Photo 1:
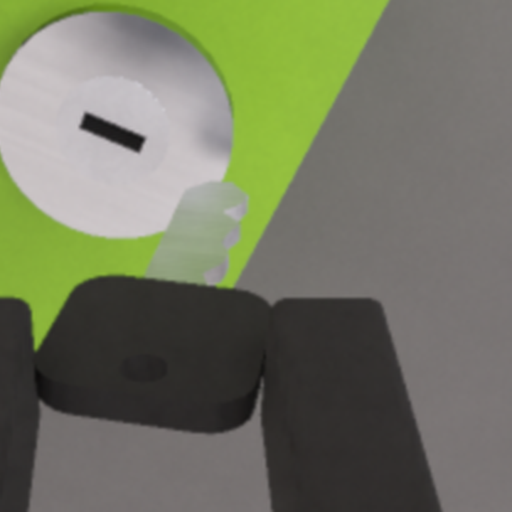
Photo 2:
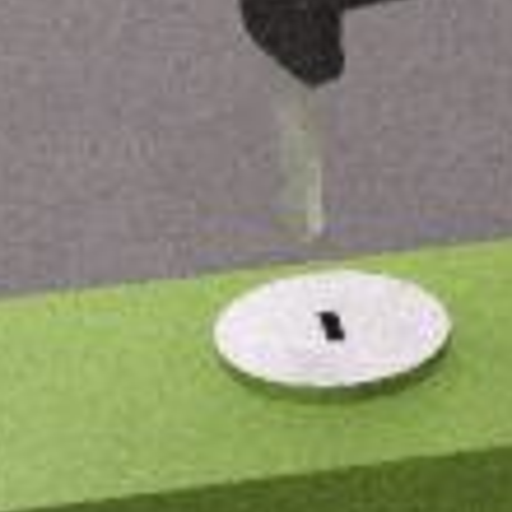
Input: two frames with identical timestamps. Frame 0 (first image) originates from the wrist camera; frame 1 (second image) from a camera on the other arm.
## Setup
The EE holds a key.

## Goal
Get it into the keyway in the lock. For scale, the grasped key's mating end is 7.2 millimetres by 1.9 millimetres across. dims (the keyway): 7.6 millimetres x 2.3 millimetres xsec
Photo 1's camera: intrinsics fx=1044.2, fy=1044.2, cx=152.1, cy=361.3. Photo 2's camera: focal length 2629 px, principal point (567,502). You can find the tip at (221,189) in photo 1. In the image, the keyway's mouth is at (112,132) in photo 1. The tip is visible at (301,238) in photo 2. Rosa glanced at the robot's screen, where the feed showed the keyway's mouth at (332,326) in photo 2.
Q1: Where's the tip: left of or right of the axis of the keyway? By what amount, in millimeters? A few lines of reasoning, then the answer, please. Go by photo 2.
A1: Tip at (301,238), keyway at (332,326)
Gap along the axis ≈ 5.2 mm
Pushed straight in, it lands at (304,276)
Its miss has a component of 24.8 px left
Scale that way ≈ 8.38 px/mm
Offset = 24.8 / 8.38 = 3.0 mm
Final answer: Left, 3.0 mm

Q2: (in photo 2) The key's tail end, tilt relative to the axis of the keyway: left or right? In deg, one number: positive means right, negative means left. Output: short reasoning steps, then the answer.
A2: Tip at (301,238)
30 mm back along its center line: (289,17)
If it were straight, that would be at (285,3)
The difference has a component of 3.1 px right
At about 8.8 px/mm, that's 3.1 / 8.8 = 0.4 mm
Its tail end leans asin(0.4 / 30) = 1° that way, so its tip points left
Final answer: 1

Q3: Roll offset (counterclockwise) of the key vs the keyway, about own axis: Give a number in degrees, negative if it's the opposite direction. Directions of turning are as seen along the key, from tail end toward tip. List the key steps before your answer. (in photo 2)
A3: Across its tip, its midline runs from (294,240) to (308,235)
Matched to the keyway, that would run from (293,239) to (309,237)
So it's rolled about 22° counterclockwise
Final answer: 22

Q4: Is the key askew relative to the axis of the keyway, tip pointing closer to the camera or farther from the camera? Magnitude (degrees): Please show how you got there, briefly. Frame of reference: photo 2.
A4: If it were straight, the key would be seen about 63° from end-on
It's seen about 56° from end-on
Its tail end leans 63 - 56 = 7° closer to the camera, so its tip points farther from the camera
Final answer: Farther, 7°

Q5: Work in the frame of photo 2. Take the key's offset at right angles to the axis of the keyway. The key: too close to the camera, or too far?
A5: Too far

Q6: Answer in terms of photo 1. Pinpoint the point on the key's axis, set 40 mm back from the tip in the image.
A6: (140,390)

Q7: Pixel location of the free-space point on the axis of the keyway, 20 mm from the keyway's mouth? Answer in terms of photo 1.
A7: (85,216)

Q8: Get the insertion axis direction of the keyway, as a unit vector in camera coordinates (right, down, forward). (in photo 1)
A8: [0.11, -0.59, 0.80]

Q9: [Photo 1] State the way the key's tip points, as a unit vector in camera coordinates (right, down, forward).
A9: [0.22, -0.54, 0.82]

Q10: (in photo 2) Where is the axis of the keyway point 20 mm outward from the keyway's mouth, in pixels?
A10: (322,172)

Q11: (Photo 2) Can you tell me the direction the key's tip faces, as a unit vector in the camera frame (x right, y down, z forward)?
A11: [-0.02, 0.77, 0.64]

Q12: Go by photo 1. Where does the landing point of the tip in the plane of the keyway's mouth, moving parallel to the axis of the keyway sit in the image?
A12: (224,169)
